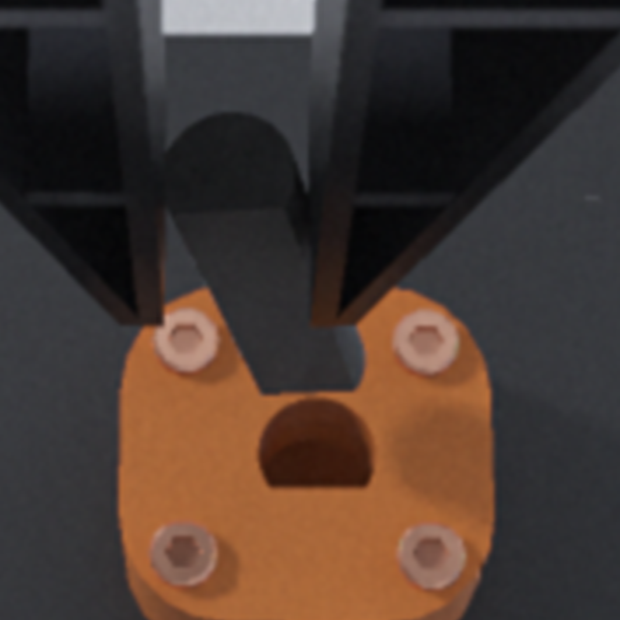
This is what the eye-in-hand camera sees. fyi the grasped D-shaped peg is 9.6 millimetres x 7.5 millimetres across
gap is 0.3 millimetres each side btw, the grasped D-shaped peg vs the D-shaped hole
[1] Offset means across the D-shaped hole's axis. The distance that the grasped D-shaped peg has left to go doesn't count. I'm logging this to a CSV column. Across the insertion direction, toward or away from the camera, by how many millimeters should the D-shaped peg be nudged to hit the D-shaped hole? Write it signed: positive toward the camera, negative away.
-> 5.1

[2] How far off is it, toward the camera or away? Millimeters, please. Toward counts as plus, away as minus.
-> -5.1 mm

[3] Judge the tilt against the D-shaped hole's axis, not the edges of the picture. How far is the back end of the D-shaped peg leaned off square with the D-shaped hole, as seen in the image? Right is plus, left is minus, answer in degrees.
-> -10°

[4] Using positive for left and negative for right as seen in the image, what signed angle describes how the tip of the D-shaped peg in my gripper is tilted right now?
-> -10°

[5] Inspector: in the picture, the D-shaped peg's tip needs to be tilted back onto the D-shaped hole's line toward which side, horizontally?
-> Left

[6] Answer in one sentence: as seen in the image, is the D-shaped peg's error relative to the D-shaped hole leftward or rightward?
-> Its error is leftward.

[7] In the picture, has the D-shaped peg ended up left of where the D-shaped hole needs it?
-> Yes

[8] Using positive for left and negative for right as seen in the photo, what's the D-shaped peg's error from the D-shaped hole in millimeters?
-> +1.5 mm
